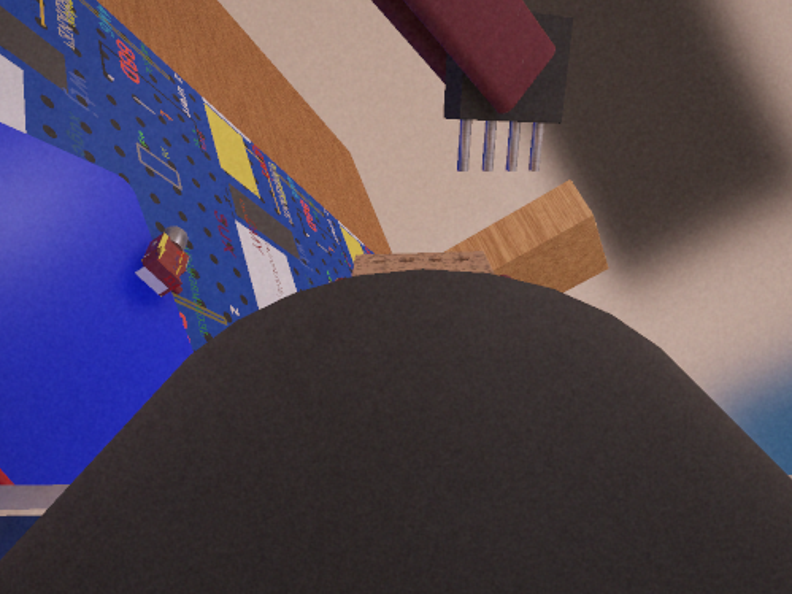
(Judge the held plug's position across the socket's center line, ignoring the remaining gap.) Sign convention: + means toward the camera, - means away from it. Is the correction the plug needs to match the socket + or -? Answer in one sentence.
The correction is +.

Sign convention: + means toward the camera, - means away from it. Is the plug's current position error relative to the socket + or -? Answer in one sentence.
The error is -.

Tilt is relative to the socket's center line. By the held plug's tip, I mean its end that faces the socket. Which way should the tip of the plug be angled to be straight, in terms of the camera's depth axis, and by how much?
Away from the camera, 4°

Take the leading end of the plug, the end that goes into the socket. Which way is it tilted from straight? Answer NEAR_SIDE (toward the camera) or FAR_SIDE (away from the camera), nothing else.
NEAR_SIDE

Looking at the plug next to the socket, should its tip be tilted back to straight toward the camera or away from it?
Its tip should be tilted back away from the camera.

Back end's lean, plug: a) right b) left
a

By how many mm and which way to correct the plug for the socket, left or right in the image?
22.3 mm left
